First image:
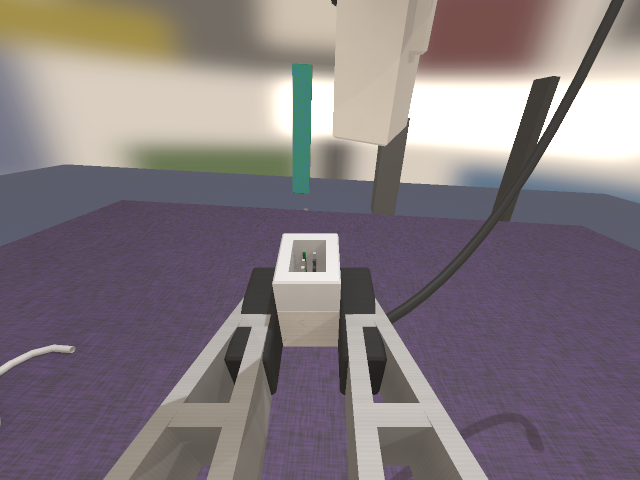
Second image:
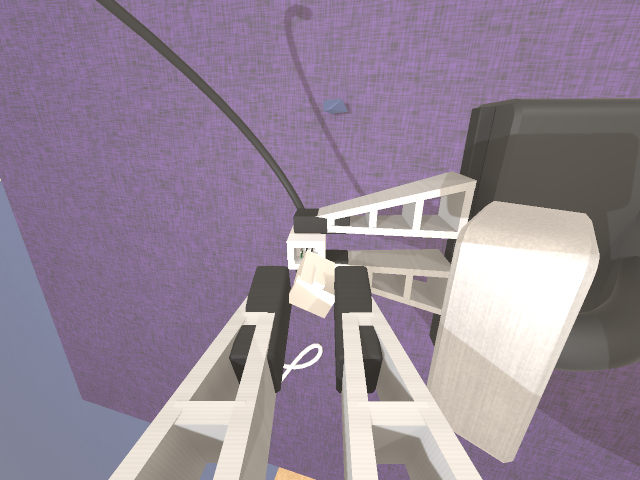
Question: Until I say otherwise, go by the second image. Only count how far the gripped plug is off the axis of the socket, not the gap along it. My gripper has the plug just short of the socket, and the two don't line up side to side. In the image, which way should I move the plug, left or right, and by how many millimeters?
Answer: Left, 4.6 mm
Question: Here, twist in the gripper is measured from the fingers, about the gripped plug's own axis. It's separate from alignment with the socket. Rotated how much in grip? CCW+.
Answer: -27°
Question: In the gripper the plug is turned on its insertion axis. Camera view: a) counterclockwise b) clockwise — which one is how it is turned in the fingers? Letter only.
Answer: b
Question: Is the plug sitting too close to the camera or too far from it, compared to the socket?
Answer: Too close
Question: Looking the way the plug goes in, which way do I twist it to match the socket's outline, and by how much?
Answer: Counterclockwise, 27°
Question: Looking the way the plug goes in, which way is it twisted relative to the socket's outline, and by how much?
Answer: Clockwise, 27°
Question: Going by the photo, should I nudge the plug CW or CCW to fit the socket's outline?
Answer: Nudge it 27° CCW.
